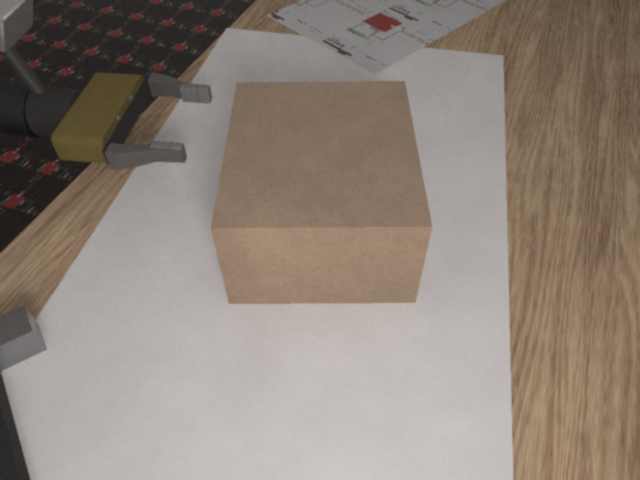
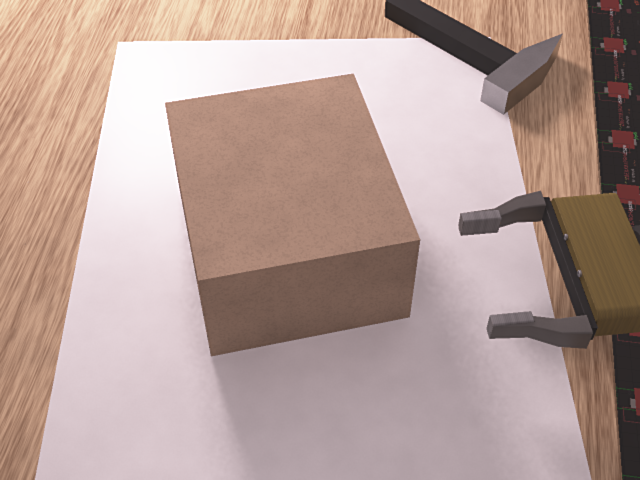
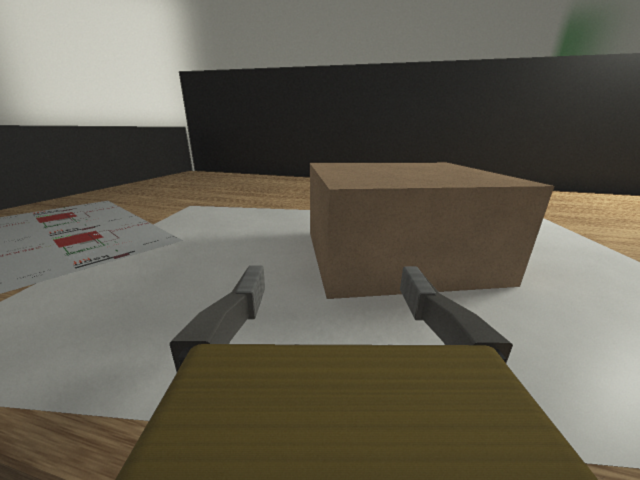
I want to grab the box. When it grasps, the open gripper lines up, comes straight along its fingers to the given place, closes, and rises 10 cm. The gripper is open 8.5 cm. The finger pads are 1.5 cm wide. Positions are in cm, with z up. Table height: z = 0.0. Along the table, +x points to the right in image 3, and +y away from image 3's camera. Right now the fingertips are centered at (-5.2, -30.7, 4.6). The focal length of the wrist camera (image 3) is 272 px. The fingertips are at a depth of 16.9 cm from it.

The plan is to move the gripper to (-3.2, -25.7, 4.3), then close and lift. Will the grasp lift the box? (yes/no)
no

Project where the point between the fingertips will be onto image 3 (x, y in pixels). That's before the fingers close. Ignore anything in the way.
(355, 249)

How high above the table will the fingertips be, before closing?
4.3 cm

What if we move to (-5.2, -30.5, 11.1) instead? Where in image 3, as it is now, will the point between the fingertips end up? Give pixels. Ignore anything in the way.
(336, 171)

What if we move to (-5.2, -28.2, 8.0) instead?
(332, 213)

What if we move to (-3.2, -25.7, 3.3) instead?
(354, 261)

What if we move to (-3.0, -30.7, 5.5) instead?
(369, 265)

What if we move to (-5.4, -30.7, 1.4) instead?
(328, 320)

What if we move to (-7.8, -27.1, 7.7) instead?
(294, 212)
